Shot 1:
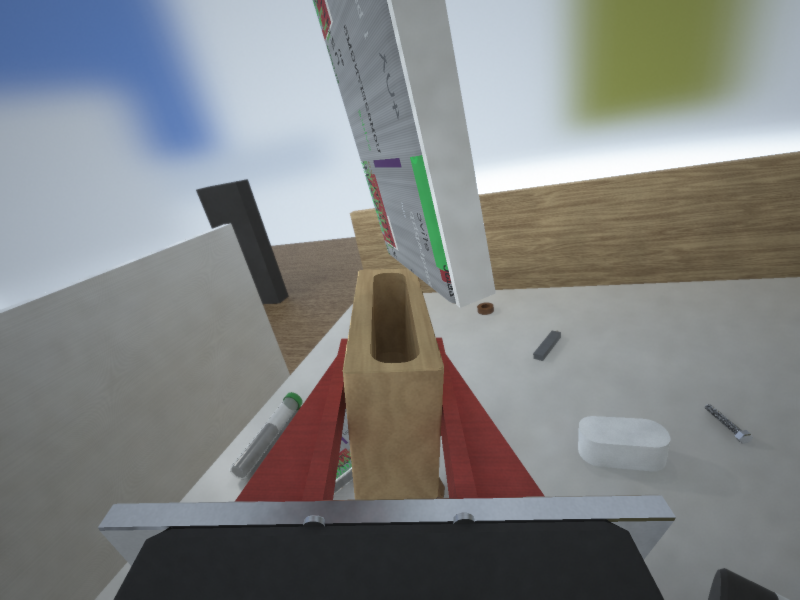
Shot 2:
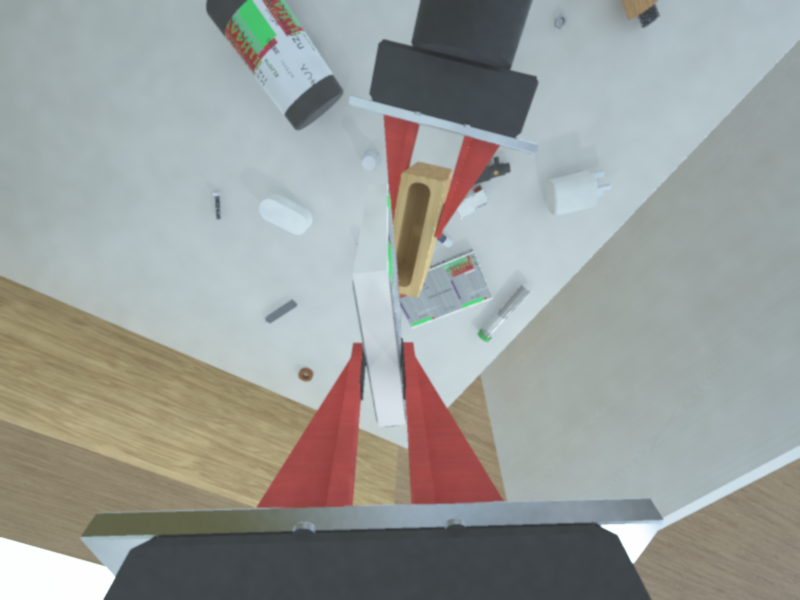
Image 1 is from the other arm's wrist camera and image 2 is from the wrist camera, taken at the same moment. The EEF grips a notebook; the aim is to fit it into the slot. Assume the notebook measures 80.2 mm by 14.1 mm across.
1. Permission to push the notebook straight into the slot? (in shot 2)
Not yet. Tilt the notebook's rear end 14° left and 2° up in the image, pivoting on its leading end. Twist it 15° clockwise, as seen from its rear end. Move the notebook 15.1 mm right and 1.9 mm down in the image. Then slide it straight in.

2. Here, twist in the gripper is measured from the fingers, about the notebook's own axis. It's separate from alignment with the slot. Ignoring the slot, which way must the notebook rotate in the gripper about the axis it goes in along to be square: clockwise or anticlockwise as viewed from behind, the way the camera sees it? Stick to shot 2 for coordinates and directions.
clockwise
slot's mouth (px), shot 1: [391, 306]
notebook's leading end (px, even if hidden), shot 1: [428, 267]
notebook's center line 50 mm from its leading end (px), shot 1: [394, 134]
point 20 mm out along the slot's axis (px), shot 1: [390, 260]
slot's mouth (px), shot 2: [409, 238]
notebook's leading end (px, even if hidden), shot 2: [384, 242]
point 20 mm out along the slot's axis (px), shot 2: [404, 248]
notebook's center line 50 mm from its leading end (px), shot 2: [384, 274]
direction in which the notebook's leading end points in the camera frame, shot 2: [-0.03, -0.52, 0.86]
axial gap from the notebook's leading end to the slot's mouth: 16.5 mm
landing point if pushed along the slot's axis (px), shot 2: [390, 234]
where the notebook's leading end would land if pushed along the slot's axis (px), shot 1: [427, 304]

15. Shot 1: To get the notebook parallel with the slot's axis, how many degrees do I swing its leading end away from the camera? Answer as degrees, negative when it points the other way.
-1

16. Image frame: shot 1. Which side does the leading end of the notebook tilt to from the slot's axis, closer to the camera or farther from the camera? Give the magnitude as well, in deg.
farther, 1°

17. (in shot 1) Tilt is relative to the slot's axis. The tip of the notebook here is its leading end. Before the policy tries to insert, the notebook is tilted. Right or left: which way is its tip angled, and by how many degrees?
Right, 15 degrees

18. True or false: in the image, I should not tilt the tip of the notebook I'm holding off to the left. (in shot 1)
False
